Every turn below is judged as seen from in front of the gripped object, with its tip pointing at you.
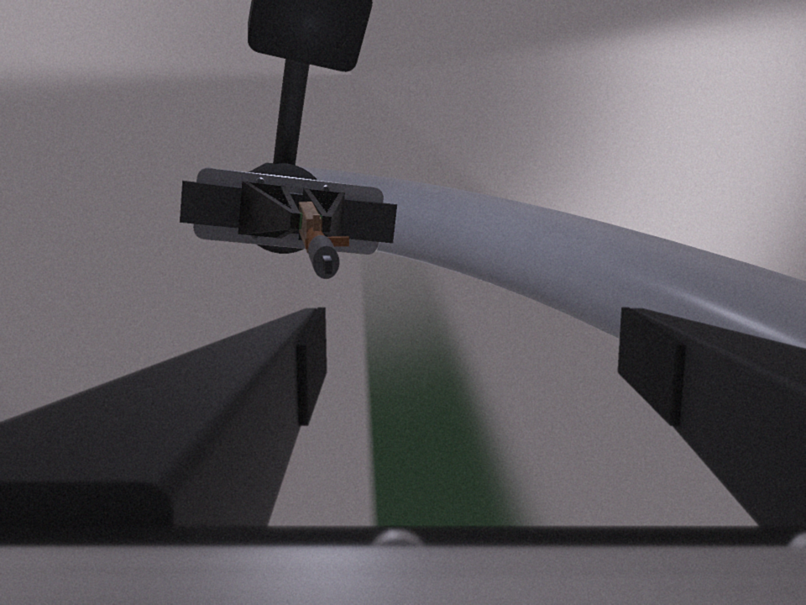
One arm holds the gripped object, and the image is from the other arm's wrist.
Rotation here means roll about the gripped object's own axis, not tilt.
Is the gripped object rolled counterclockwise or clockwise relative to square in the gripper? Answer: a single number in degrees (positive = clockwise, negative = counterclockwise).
-7.1
